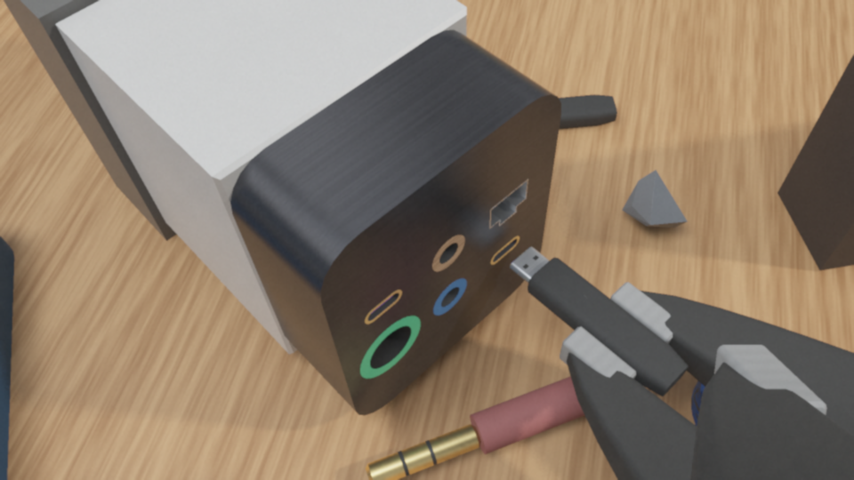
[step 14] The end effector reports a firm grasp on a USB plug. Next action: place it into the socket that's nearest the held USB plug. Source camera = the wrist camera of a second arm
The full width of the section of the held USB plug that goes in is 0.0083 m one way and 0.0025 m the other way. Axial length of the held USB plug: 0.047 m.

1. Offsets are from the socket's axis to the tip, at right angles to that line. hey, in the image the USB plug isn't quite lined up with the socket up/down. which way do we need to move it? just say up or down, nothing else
down

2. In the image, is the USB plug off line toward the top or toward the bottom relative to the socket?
Toward the top
